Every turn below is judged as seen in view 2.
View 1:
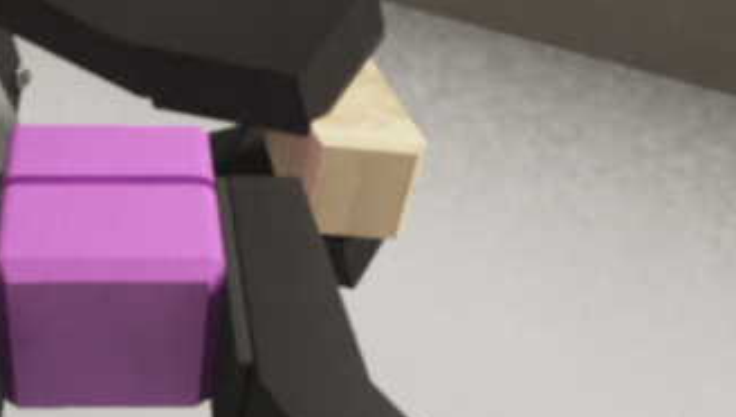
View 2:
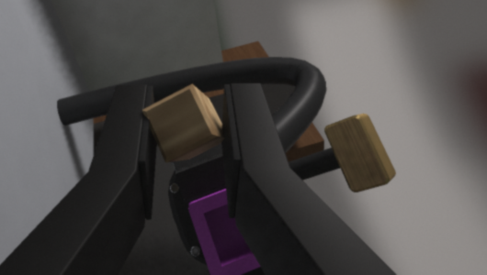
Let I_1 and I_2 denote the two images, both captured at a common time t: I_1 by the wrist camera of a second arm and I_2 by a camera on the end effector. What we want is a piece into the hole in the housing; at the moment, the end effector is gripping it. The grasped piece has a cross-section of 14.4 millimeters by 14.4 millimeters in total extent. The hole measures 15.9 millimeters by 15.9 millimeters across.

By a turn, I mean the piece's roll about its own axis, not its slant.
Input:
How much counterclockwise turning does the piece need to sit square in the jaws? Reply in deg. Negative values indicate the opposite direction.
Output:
-25

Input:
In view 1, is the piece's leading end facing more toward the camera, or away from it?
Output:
Toward
